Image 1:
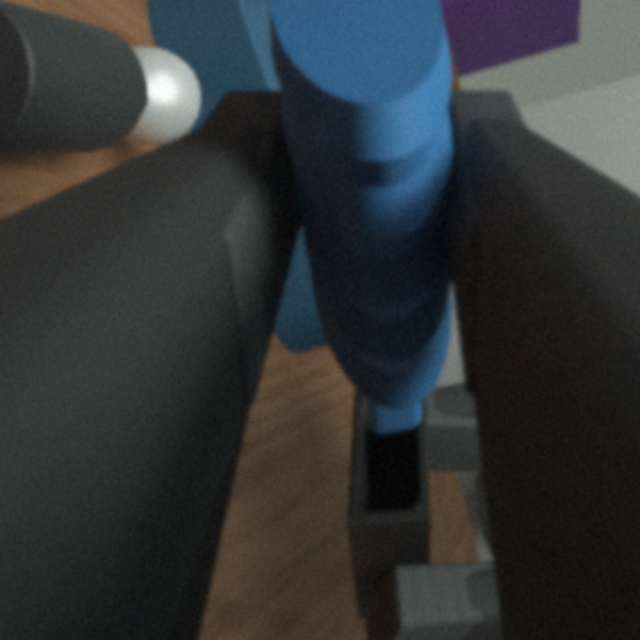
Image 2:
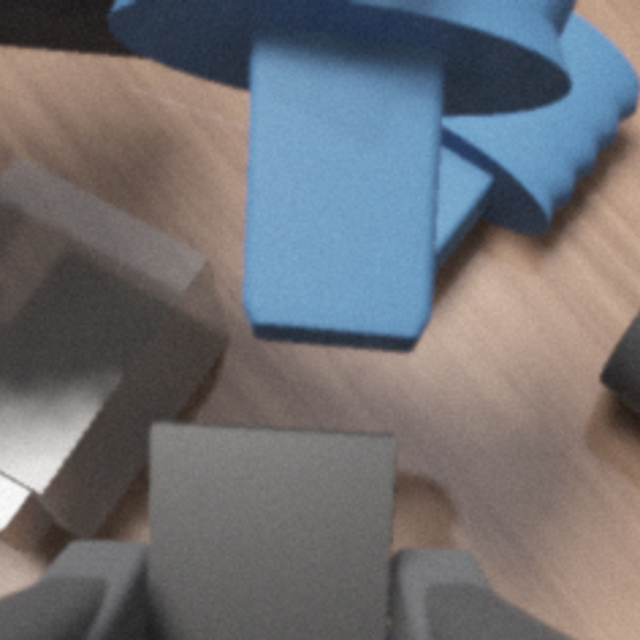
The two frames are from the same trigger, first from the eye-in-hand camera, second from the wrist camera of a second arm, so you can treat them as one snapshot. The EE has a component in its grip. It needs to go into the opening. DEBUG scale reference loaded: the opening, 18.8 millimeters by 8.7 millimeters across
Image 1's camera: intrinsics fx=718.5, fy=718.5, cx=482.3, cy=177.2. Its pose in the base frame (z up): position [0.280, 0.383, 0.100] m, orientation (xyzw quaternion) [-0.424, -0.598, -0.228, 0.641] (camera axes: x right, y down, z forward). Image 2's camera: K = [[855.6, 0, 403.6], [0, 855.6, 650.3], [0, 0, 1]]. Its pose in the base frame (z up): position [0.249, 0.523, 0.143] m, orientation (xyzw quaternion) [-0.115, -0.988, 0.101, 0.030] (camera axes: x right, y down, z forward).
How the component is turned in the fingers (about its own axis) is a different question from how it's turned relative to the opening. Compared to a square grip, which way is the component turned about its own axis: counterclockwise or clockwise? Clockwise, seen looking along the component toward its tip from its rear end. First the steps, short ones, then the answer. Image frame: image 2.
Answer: Across its tip, its midline runs from [253, 330] to [416, 346]
Square in the fingers, that would run from [254, 334] to [417, 343]
So it's rolled about 8° counterclockwise
=> Counterclockwise
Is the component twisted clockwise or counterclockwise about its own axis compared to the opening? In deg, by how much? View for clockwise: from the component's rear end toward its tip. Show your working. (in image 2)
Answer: Across its tip, its midline runs from [253, 330] to [416, 346]
Matched to the opening, that would run from [254, 334] to [417, 343]
So it's rolled about 8° counterclockwise
=> 8 deg counterclockwise
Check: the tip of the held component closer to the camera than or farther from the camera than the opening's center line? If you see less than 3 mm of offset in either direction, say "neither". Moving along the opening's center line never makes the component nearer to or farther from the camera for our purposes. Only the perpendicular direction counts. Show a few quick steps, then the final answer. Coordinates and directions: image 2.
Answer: Image 2: tip at [336, 338], opening at [283, 435]
Image 1: tip at [389, 384], opening at [389, 448]
Let g be the gap along the axis, d the offset away from image 2's camera, and s the offset to the right in image 2
s ≈ 4.5 mm
In image 2 it looks 9.0 mm out along the axis: 0.99 g - 0.13 d = 9.0
In image 1 it looks 0.3 mm across the axis (right is positive): -1.0 d - 0.08 s = 0.3
Solving: g = 9.0 mm, d = -0.7 mm
=> neither
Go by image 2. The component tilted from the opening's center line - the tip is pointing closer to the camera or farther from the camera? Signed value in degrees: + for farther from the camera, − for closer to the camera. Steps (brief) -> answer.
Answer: Tip at [336, 338]
20 mm back along its center line: [346, 111]
If it were straight, that would be at [346, 108]
The difference has a component of 3.6 px farther from the camera
At about 5.68 px/mm, that's 3.6 / 5.68 = 0.6 mm
Its rear end leans asin(0.6 / 20) = 2° that way, so its tip points closer to the camera
=> -2
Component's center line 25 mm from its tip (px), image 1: [378, 259]
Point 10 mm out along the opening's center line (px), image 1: [388, 408]
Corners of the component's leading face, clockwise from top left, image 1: [362, 346], [402, 339], [419, 426], [374, 435]
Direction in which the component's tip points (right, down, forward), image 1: [-0.03, 0.78, 0.62]
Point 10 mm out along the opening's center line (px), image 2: [287, 324]
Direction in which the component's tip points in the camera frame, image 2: [-0.05, 1.00, 0.08]
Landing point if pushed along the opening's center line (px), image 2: [331, 437]
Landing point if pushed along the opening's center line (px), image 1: [390, 420]
